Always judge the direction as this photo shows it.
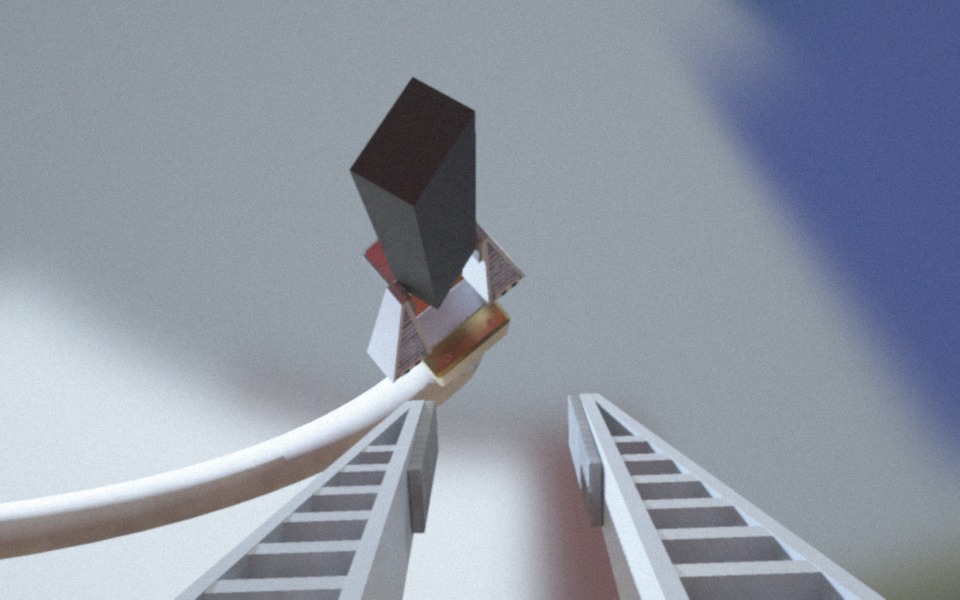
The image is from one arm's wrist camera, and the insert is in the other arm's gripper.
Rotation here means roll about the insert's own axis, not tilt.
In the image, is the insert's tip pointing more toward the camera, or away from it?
toward
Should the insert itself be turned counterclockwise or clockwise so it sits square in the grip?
clockwise
